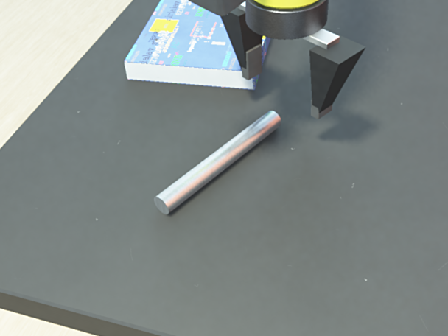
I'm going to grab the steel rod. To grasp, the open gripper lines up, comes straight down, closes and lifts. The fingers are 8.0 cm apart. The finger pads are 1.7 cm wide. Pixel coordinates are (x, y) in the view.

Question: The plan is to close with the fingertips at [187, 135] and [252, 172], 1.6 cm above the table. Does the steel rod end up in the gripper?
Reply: No
